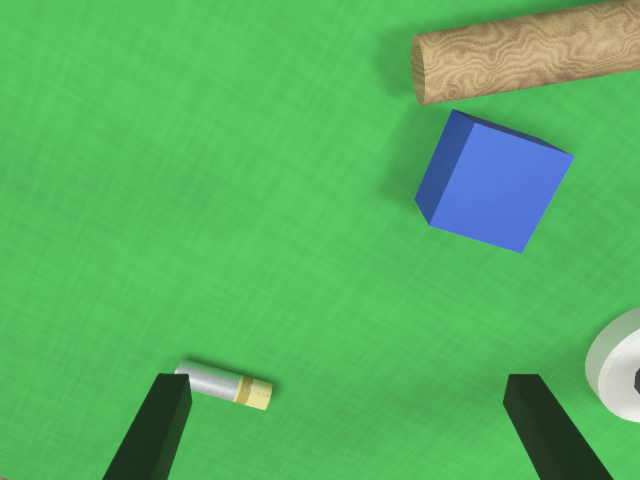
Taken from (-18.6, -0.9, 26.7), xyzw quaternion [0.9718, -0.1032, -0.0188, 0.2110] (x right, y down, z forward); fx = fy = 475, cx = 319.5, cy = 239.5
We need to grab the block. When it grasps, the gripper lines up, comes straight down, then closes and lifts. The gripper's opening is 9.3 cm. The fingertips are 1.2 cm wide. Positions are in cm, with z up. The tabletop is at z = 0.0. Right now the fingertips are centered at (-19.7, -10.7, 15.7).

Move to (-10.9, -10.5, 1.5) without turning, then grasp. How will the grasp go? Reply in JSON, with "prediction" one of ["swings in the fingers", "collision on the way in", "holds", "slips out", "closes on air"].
{"prediction": "holds"}
